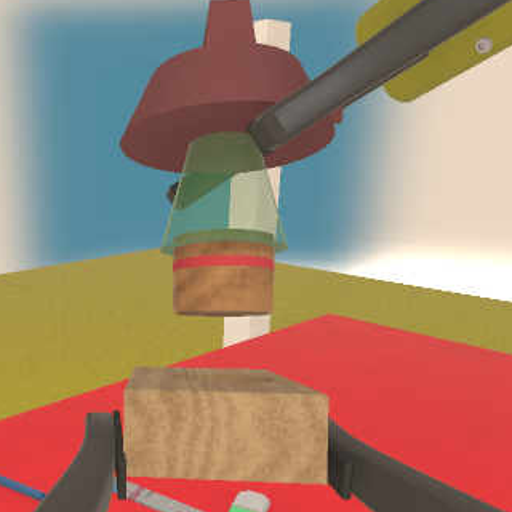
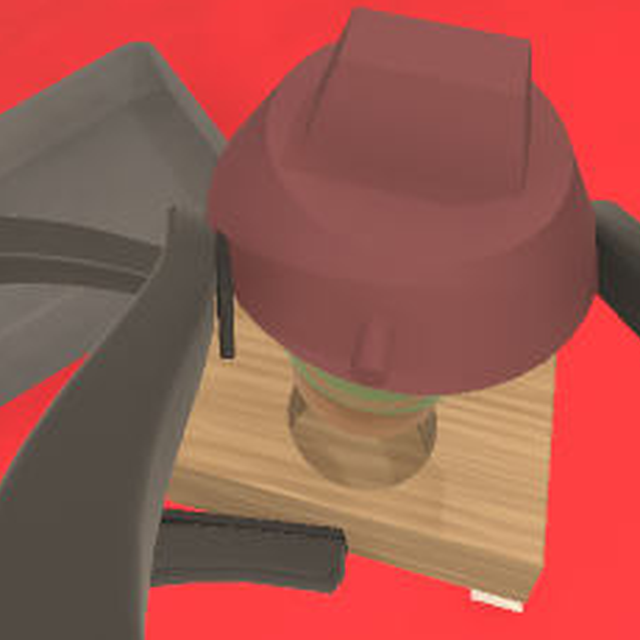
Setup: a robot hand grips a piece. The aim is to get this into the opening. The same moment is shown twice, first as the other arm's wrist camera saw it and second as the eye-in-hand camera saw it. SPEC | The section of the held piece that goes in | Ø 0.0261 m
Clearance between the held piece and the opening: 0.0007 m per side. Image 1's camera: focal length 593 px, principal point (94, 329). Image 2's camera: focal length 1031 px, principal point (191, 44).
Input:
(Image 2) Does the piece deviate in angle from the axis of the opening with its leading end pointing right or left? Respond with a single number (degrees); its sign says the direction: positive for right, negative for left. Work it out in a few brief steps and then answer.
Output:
Leading end at (365, 368)
50 mm back along its center line: (404, 193)
If it were straight, that would be at (387, 192)
The difference has a component of 16.7 px right
At about 7.28 px/mm, that's 16.7 / 7.28 = 2.3 mm
Its back end leans asin(2.3 / 50) = 3° that way, so its leading end points left
=> -3
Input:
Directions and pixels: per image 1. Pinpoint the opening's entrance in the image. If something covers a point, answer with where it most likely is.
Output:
(222, 377)
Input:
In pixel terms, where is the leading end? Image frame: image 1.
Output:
(222, 313)
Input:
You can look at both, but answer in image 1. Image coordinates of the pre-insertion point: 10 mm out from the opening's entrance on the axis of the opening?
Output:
(223, 340)
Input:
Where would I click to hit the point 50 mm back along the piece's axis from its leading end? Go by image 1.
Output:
(223, 127)
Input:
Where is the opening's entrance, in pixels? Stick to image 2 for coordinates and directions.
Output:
(361, 415)
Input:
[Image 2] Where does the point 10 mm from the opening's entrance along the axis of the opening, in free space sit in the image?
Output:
(365, 390)
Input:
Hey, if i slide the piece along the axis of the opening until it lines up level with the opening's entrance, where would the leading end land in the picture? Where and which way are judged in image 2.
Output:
(360, 413)
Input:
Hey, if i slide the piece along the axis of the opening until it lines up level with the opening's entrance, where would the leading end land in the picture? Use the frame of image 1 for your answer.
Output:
(221, 377)
